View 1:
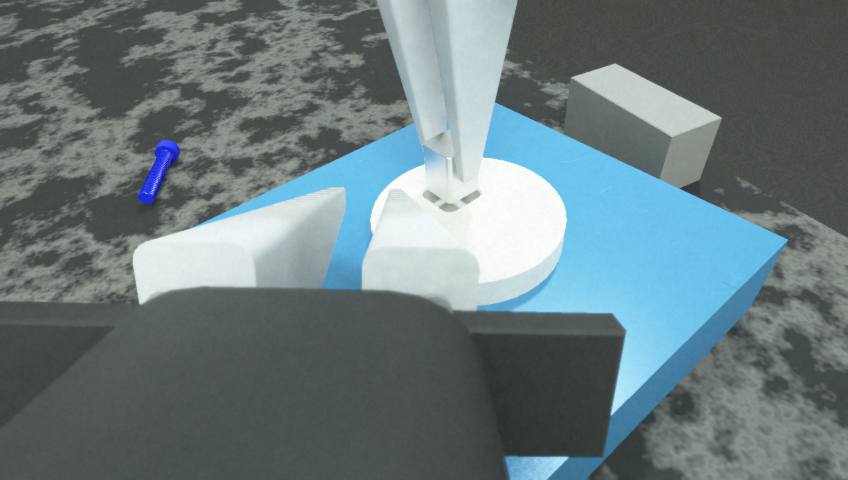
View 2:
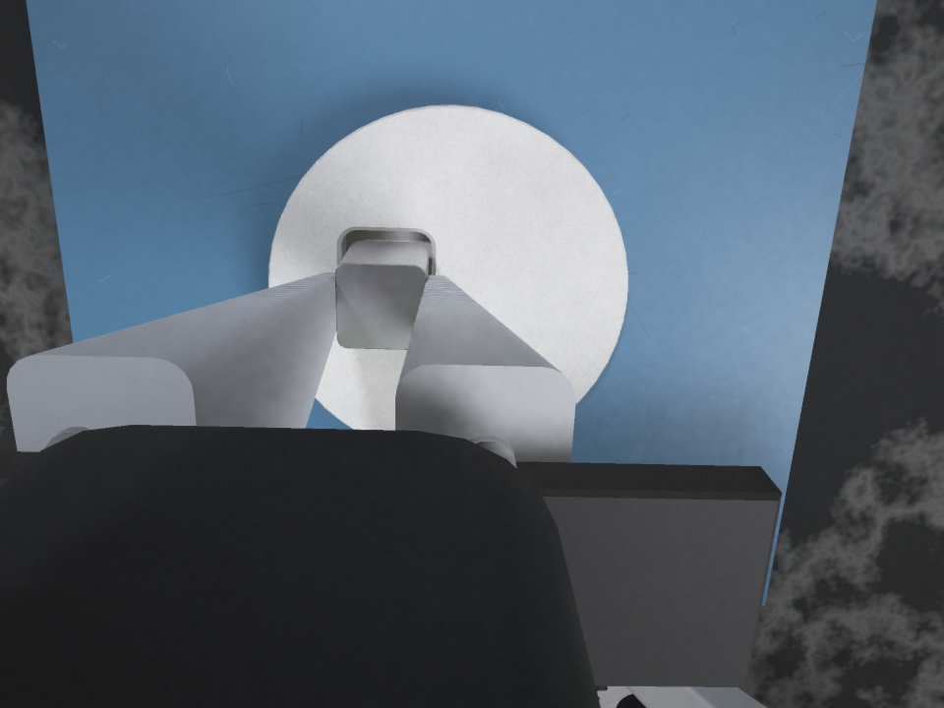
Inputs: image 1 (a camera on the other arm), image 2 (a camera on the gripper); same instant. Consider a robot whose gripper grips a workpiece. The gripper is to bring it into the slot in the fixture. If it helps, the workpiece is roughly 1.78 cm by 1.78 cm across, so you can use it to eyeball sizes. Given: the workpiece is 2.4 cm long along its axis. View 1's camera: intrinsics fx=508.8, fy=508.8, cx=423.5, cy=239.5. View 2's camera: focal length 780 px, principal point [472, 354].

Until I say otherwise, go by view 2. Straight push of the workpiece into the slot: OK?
Yes. It's lined up and straight, so slide it straight in.
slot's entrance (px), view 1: [451, 192]
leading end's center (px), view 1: [452, 187]
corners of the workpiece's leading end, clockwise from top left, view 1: [424, 187], [453, 171], [480, 187], [450, 205]
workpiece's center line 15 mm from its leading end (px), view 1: [451, 160]
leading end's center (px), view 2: [389, 279]
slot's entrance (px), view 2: [386, 276]
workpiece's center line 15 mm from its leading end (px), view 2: [383, 296]
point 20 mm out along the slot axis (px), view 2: [379, 298]
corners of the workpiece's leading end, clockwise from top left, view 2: [349, 240], [428, 242], [427, 318], [351, 316]
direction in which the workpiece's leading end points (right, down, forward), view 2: [-0.02, -0.32, 0.95]
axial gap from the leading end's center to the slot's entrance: 3.1 mm
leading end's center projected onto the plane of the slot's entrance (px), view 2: [390, 276]
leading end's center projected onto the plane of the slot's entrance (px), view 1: [452, 193]

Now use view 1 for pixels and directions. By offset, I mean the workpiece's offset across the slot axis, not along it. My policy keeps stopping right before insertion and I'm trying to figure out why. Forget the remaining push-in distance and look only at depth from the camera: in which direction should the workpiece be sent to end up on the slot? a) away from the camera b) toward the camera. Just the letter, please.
a

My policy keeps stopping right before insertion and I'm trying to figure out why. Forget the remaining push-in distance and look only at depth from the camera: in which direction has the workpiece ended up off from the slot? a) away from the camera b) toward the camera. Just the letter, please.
b
